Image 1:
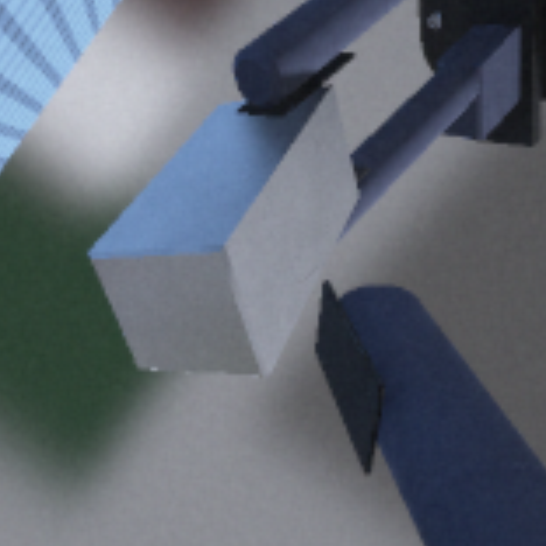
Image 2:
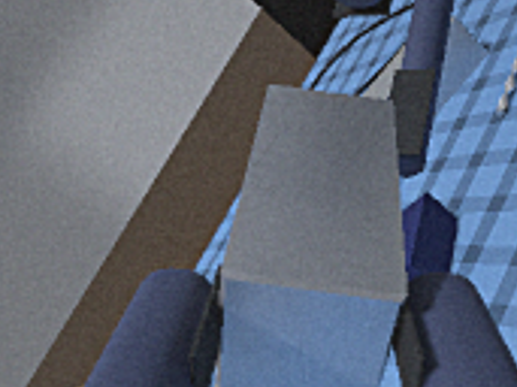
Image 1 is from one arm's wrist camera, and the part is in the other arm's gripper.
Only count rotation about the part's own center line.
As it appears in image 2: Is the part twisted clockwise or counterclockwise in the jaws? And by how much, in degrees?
6 degrees clockwise

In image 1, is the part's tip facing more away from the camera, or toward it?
Toward
